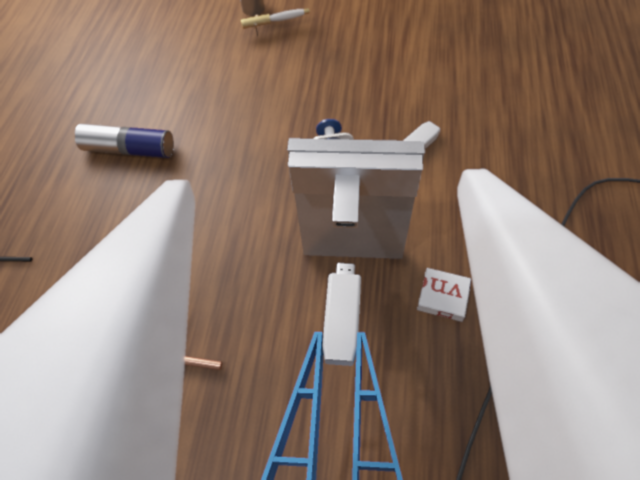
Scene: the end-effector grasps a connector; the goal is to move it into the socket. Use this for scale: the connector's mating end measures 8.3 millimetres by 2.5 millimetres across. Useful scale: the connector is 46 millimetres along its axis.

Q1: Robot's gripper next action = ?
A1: Swing the connector's back end 3 deg away from the camera, pivoting on its tip. Move the connector 1.2 mm left and 6.9 mm towards the camera. Then slide it straight in.

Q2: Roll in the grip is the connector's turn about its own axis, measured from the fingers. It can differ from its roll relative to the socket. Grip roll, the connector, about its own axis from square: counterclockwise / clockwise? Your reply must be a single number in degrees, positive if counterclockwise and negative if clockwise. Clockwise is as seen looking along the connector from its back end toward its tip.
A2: -5

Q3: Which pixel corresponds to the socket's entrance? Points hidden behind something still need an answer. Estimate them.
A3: (345, 224)

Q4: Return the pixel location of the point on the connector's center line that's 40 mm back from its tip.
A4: (340, 347)

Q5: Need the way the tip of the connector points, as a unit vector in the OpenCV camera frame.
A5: [0.09, -0.83, 0.54]

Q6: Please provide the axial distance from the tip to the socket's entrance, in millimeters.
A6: 17.7 mm

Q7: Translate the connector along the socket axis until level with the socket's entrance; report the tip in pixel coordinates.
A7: (347, 232)
